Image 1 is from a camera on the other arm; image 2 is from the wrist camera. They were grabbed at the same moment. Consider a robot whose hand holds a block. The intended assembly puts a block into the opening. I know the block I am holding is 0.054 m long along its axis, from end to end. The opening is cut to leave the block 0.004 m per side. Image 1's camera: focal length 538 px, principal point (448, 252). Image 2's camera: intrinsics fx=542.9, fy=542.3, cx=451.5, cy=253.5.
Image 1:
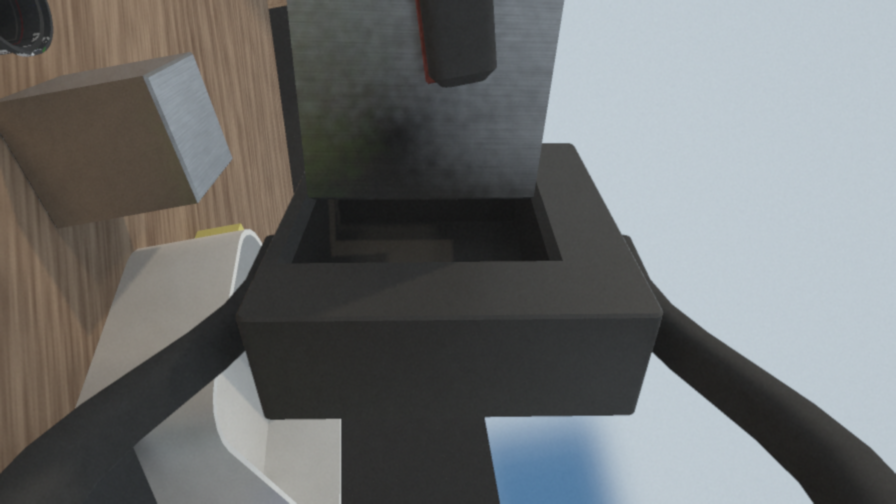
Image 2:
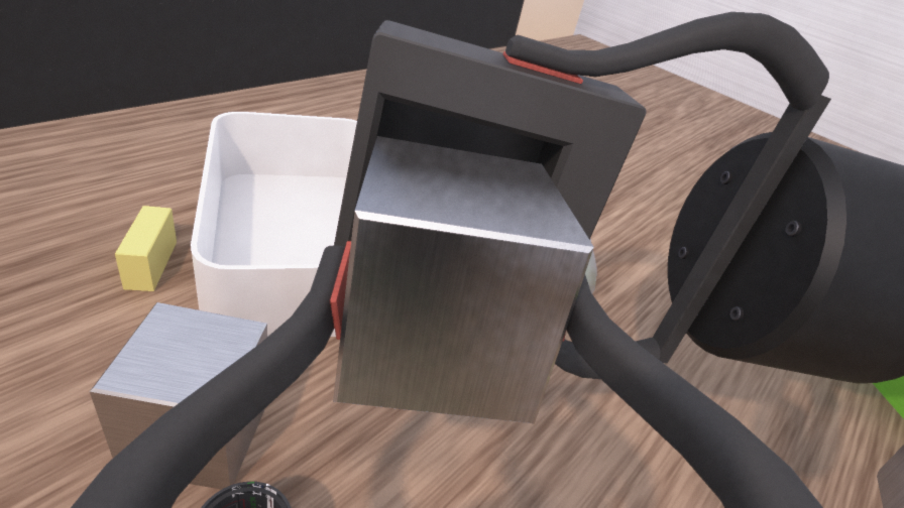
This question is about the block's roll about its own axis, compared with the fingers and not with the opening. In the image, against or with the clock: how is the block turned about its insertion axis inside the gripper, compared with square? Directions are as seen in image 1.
with the clock
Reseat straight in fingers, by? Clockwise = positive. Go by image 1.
-10°
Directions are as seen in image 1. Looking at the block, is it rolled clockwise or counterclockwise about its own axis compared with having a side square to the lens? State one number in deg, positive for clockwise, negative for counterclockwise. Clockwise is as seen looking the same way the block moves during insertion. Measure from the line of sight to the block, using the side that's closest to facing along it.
-3
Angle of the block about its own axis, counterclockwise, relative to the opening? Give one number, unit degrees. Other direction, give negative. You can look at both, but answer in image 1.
5
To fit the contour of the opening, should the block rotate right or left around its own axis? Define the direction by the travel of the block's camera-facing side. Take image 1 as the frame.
left
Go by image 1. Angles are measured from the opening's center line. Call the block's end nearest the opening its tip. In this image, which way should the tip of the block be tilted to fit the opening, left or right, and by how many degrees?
Right, 3 degrees
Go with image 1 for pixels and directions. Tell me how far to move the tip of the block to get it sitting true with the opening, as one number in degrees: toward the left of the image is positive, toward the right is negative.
-3°
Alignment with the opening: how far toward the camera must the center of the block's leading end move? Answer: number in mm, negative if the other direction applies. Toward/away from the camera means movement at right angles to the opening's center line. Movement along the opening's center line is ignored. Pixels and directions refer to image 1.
2
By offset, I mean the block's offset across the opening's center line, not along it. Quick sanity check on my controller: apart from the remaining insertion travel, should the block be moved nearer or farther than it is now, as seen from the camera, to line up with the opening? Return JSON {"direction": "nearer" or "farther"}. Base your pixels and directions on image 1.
{"direction": "nearer"}
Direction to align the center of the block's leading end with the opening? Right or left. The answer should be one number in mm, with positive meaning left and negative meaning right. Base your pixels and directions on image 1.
-1
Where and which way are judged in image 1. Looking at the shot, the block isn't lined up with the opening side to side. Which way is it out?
Left
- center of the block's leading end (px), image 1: (417, 155)
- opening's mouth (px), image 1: (423, 195)
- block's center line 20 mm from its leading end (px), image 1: (419, 69)
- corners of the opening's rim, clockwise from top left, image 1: (332, 152), (518, 150), (551, 255), (288, 257)
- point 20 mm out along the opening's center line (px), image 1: (421, 116)
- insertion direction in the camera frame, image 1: [0.00, 0.83, 0.56]
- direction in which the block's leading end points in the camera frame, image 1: [-0.05, 0.83, 0.56]
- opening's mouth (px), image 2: (451, 208)
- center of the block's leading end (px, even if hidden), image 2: (445, 224)
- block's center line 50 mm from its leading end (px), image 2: (454, 320)
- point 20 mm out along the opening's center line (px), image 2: (453, 238)
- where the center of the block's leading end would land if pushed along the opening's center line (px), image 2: (445, 210)
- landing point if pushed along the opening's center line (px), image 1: (419, 191)
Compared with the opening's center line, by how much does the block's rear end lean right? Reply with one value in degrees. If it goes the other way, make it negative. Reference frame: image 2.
1
